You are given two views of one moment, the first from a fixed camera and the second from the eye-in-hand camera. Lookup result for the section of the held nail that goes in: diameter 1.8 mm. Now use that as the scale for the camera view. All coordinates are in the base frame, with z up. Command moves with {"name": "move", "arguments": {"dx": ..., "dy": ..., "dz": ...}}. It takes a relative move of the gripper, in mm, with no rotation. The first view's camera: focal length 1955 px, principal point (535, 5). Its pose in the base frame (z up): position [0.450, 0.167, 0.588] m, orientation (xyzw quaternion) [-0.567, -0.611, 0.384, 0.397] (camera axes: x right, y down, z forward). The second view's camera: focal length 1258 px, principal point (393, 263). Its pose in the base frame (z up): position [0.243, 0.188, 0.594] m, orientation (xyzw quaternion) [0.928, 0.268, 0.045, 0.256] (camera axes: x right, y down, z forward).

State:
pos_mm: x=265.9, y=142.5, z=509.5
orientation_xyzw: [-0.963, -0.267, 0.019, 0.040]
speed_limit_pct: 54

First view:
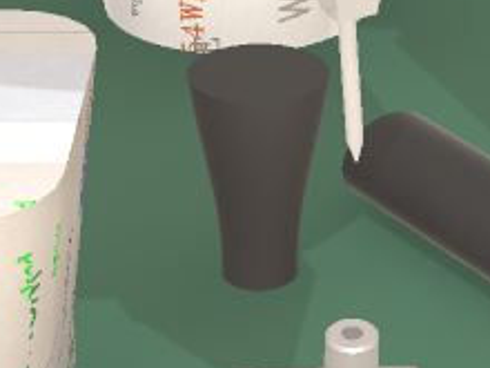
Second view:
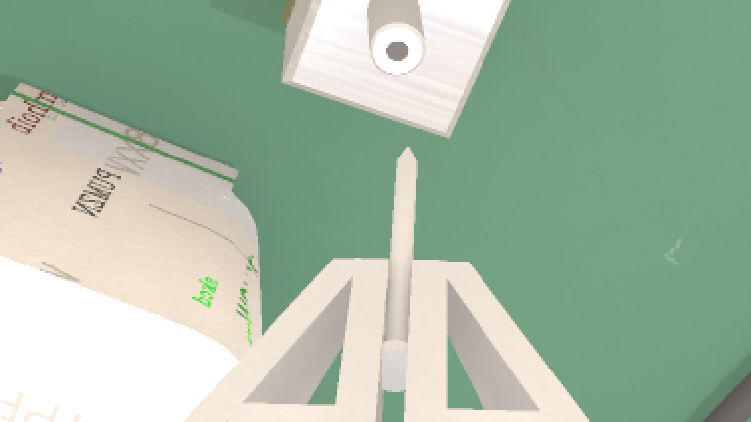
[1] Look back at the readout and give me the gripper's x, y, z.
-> x=265.9, y=142.5, z=509.5

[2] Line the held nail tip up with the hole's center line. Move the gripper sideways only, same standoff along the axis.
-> {"name": "move", "arguments": {"dx": 0.1, "dy": -0.1, "dz": 0.0}}

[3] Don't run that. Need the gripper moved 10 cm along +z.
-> {"name": "move", "arguments": {"dx": 0.0, "dy": 0.0, "dz": 100.0}}
